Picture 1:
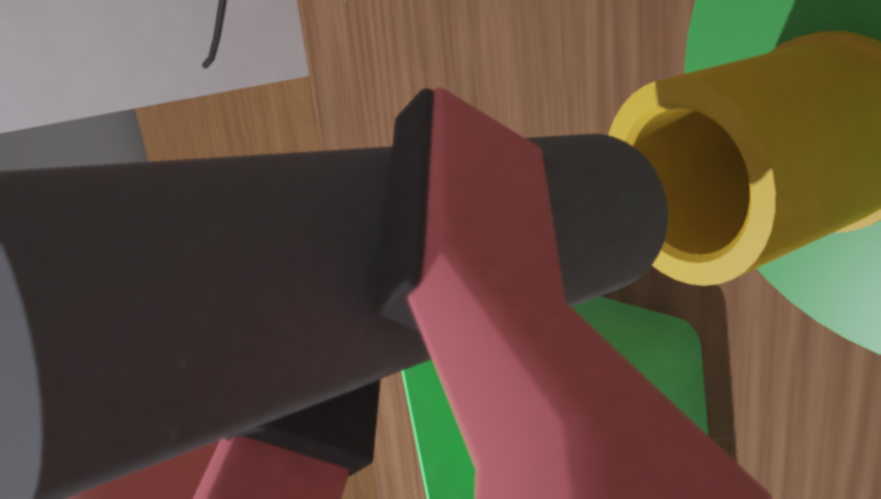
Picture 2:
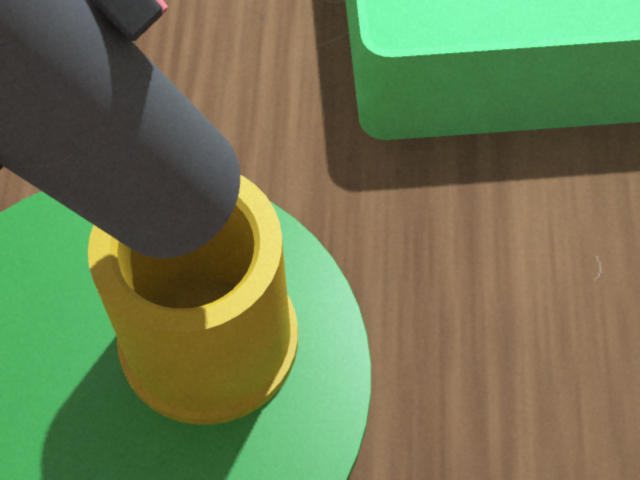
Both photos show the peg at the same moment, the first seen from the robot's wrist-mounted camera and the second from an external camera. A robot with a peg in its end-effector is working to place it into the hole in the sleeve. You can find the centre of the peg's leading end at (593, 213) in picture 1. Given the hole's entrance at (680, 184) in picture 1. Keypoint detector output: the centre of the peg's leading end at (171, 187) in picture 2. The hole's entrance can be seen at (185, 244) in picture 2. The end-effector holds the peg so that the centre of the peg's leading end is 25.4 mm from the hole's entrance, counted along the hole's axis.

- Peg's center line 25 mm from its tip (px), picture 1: (520, 228)
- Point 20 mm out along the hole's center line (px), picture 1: (613, 208)
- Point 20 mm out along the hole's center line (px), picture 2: (174, 199)
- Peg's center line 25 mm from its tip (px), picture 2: (119, 144)
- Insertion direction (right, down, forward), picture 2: [0.02, 0.49, 0.87]
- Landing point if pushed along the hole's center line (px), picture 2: (186, 245)
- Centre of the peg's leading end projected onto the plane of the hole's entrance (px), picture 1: (679, 183)
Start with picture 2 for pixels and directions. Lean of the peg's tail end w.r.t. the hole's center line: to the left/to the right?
Left
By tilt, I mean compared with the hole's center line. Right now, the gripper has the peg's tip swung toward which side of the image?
Right
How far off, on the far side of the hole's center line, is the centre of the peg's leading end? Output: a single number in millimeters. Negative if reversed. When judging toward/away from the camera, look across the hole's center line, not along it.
-0.4
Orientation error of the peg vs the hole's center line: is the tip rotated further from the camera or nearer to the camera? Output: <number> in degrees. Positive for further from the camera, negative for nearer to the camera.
7
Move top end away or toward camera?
away
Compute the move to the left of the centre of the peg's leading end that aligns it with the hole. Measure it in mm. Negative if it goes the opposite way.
0.2
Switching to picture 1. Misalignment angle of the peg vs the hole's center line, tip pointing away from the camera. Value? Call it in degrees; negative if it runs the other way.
19
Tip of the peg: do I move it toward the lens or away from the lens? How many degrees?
Toward the lens, 19°
